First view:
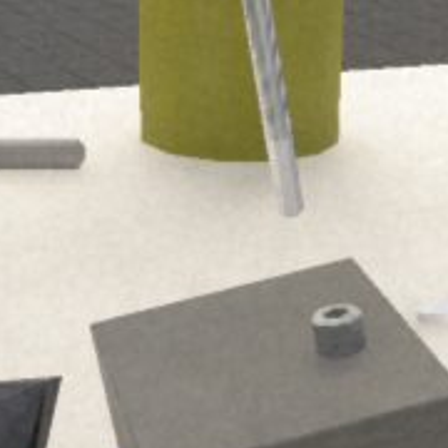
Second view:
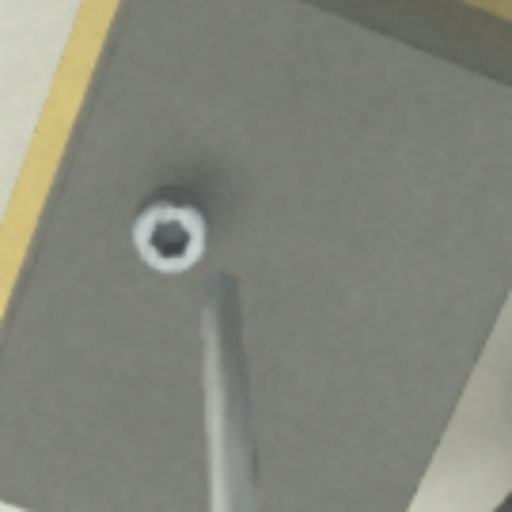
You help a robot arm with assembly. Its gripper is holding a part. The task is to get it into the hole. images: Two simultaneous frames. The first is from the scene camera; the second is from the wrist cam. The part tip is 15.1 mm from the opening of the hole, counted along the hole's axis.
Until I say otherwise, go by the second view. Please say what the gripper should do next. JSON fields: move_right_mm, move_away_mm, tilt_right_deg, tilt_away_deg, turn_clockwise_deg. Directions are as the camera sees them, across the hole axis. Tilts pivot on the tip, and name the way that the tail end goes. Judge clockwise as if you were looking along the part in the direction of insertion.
{"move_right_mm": -4.2, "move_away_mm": 1.6, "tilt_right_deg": -2, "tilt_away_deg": 5, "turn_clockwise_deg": 23}
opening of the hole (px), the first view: [335, 312]
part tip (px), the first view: [291, 212]
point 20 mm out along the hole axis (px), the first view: [307, 160]
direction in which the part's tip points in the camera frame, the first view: [0.15, 0.88, 0.45]
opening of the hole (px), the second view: [170, 239]
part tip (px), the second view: [220, 288]
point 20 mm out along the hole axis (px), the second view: [161, 325]
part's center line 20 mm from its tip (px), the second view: [225, 360]
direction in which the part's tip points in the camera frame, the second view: [-0.04, -0.40, 0.92]
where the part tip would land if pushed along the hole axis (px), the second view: [223, 225]
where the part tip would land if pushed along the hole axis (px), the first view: [313, 327]
